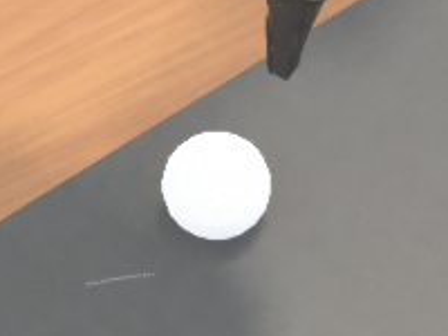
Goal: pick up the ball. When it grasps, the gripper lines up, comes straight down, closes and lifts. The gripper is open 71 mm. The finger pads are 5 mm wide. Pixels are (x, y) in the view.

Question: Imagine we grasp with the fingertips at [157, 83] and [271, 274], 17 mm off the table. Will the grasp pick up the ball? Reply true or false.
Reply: true
